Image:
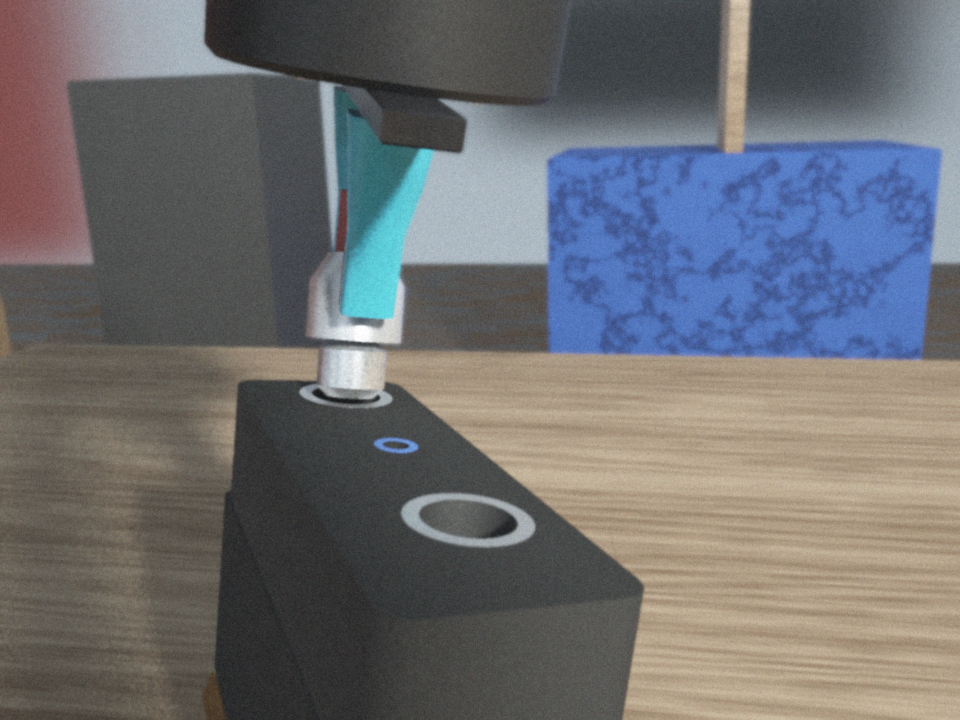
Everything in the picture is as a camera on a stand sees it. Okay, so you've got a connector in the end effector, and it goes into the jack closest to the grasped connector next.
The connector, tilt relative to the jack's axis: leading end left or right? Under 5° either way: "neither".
neither
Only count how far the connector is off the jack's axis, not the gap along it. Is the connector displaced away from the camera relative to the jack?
No
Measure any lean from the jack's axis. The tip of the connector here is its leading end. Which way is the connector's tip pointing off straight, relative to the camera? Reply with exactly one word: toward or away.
toward
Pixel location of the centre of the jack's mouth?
[346, 395]
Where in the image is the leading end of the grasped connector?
[349, 396]
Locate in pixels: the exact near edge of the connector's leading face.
[349, 398]
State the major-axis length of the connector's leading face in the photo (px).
47
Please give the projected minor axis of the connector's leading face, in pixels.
4
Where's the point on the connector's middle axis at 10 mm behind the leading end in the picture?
[352, 356]
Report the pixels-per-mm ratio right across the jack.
4.0
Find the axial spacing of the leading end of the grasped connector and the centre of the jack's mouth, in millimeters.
1
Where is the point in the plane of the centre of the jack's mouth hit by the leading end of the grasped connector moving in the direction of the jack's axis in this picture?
[349, 401]
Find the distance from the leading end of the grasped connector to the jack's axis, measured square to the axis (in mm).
6
